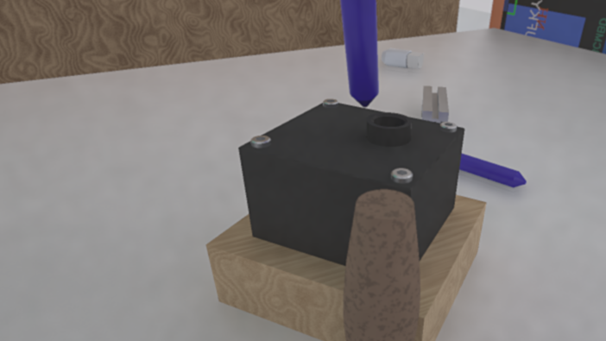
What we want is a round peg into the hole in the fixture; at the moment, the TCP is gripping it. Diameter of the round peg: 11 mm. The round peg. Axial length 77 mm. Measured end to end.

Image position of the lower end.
(365, 105)

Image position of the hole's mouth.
(389, 120)

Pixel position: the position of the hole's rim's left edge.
(373, 119)

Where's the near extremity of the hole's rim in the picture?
(389, 126)

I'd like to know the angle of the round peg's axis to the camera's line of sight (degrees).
51

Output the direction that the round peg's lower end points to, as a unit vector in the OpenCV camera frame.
[-0.02, 0.59, 0.80]

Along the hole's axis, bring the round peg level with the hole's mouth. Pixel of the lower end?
(365, 111)

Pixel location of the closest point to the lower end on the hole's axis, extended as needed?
(389, 114)

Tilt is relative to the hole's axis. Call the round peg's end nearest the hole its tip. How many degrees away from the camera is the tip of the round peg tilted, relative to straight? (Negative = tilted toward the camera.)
20°

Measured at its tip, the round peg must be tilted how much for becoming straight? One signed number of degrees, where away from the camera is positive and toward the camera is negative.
-20°

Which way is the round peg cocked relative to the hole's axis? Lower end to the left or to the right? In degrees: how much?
3 degrees right

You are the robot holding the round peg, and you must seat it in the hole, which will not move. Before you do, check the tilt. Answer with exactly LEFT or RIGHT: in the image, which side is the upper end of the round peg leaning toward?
LEFT

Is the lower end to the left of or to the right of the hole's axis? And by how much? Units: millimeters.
9.2 mm left

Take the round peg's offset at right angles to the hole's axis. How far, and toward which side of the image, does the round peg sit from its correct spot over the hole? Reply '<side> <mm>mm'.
left 9.2mm

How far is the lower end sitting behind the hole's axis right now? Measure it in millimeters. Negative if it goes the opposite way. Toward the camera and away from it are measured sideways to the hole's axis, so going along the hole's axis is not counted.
8.6

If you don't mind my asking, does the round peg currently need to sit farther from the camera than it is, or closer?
closer
